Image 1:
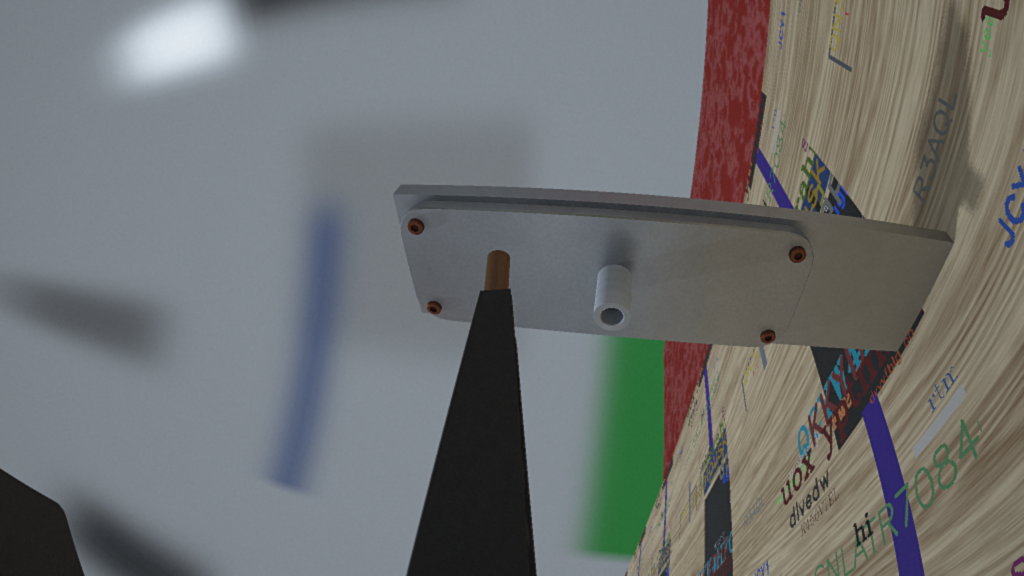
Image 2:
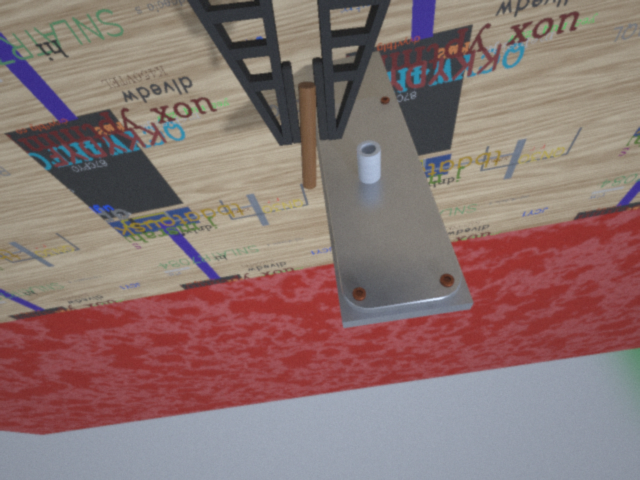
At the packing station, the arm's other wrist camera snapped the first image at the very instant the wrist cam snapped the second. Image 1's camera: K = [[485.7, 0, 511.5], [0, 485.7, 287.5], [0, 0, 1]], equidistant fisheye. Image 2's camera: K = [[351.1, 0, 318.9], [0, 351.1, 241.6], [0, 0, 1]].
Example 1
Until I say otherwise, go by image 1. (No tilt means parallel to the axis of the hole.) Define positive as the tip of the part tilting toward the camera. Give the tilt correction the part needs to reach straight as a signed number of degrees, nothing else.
-7

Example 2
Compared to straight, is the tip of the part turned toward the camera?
Yes

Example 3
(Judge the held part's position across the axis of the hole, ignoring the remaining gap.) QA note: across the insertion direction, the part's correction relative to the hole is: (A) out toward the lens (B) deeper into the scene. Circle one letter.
B

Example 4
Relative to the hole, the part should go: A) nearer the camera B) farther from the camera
B

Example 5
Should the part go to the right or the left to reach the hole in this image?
The right
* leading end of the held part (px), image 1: (498, 258)
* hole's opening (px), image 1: (611, 317)
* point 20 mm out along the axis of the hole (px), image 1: (605, 385)
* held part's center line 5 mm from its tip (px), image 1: (497, 277)
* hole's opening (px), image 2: (368, 148)
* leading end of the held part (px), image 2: (309, 184)
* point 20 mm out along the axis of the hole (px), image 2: (366, 101)
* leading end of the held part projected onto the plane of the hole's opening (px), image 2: (314, 205)
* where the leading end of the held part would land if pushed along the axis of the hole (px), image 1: (509, 229)

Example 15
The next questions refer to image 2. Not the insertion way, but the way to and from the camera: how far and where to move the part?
23.4 mm farther from the camera
